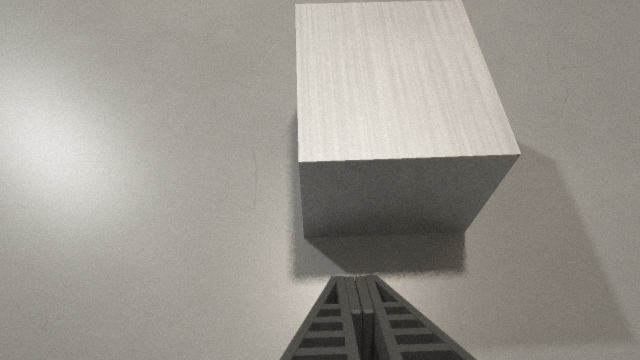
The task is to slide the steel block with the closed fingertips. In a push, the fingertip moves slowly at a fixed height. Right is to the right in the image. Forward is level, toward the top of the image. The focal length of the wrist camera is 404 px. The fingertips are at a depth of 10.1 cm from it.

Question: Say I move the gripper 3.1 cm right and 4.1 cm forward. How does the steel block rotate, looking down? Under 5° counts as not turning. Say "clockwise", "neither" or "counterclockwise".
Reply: counterclockwise

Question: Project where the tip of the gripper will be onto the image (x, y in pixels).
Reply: [449, 166]

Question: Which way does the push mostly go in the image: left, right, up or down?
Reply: up

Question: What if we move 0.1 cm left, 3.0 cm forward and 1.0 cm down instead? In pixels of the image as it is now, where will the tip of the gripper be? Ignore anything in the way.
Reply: [345, 214]

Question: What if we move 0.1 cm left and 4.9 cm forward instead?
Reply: [344, 145]
